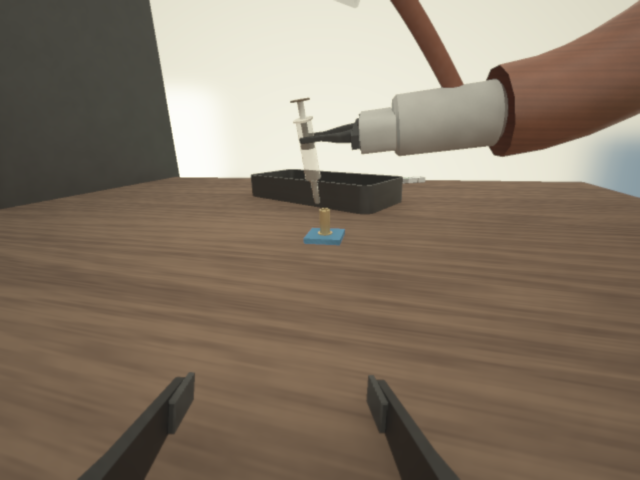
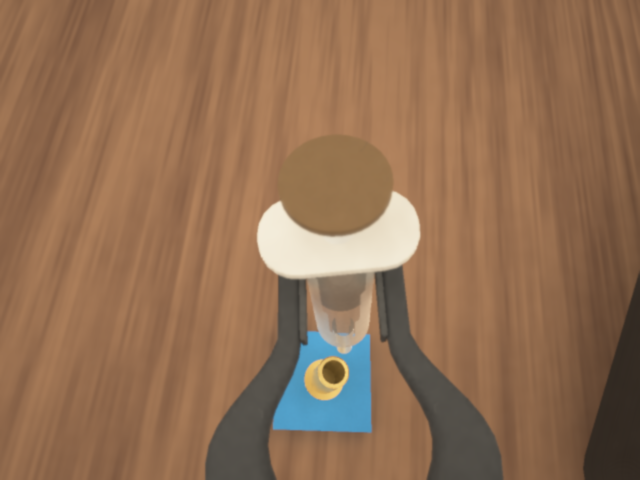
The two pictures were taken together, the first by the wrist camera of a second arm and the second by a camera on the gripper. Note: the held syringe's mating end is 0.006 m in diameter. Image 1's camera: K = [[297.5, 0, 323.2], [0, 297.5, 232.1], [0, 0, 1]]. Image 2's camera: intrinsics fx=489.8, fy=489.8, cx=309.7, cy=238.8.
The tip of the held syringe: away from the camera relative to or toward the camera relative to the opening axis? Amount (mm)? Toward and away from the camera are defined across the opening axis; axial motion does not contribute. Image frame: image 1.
3.8 mm away
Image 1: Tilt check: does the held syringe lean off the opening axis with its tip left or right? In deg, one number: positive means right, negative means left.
7
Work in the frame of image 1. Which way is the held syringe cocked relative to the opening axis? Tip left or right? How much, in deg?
7° right
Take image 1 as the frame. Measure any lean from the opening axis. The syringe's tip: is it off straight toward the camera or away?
Away, by 9°.
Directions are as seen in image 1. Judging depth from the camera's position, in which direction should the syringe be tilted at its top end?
Away from the camera's position
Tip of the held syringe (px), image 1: [317, 202]
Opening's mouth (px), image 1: [324, 209]
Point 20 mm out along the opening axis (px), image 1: [324, 188]
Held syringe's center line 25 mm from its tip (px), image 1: [313, 177]
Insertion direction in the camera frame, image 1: [0.03, 0.95, 0.31]
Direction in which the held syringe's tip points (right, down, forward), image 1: [0.15, 0.88, 0.46]
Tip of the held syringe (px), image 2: [344, 345]
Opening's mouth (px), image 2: [333, 372]
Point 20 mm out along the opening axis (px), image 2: [344, 363]
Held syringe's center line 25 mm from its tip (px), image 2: [342, 321]
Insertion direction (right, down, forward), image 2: [-0.11, 0.37, 0.92]
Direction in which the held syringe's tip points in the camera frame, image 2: [0.08, 0.45, 0.89]
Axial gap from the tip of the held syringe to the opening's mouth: 6.0 mm
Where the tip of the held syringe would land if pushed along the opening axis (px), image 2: [340, 349]
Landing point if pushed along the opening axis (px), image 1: [317, 208]
